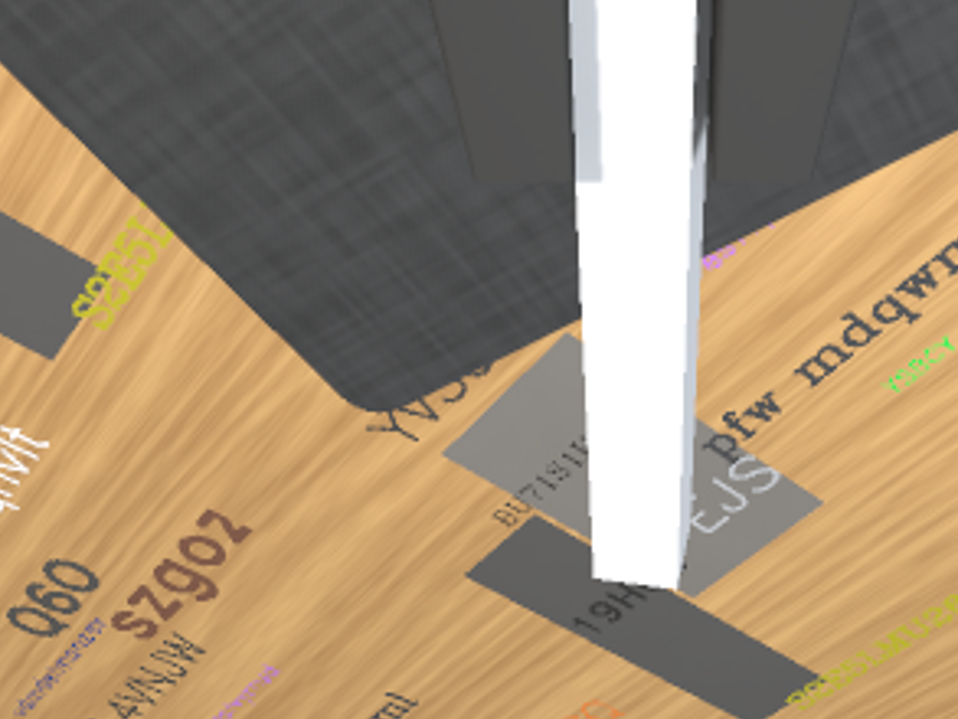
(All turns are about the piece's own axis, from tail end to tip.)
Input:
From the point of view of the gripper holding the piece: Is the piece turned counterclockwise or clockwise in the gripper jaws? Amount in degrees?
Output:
10° clockwise

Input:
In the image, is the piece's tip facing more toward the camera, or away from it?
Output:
away
